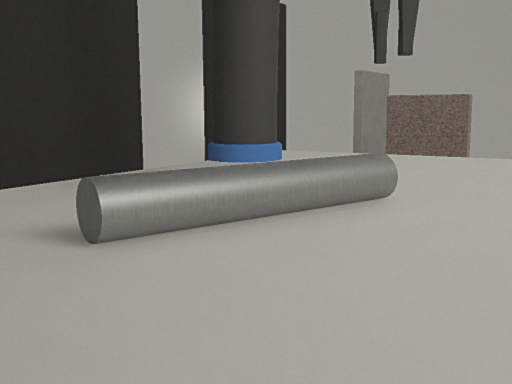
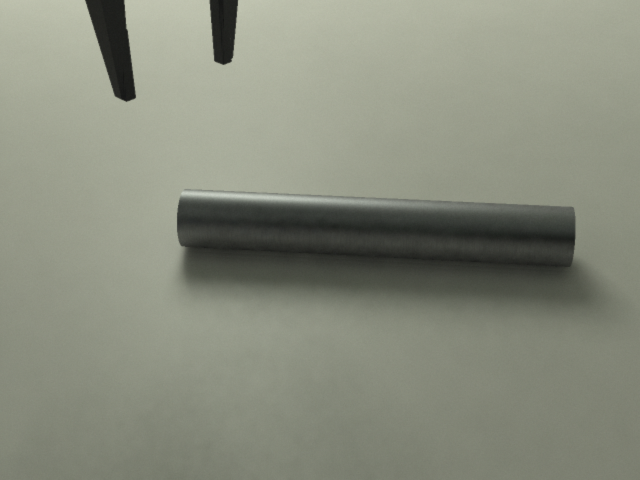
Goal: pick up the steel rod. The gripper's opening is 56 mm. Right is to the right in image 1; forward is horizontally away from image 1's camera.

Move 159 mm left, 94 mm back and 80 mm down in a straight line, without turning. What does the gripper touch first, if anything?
The steel rod
